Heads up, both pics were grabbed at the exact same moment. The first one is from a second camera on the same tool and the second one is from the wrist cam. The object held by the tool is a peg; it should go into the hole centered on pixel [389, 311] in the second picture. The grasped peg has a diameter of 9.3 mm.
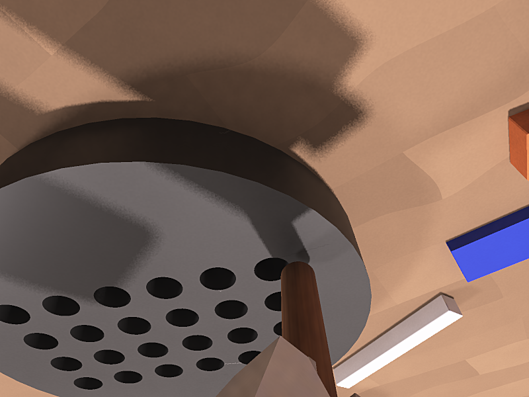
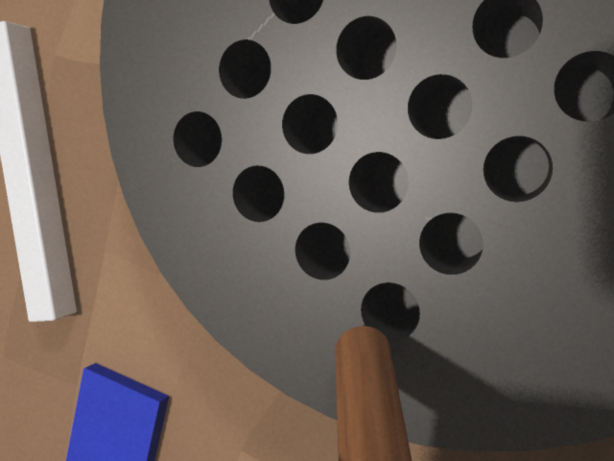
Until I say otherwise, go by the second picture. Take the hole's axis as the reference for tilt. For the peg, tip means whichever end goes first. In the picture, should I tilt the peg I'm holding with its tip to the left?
No

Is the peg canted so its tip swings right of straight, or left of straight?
Left

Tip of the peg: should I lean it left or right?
Right.

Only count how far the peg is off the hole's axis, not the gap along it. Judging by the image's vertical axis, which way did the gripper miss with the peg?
Down

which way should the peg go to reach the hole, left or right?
right

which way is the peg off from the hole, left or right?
left

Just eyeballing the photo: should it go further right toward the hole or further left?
It should go further right.

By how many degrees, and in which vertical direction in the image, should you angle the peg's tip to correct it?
12° down

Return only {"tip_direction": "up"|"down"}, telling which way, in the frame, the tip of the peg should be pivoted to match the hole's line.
{"tip_direction": "down"}
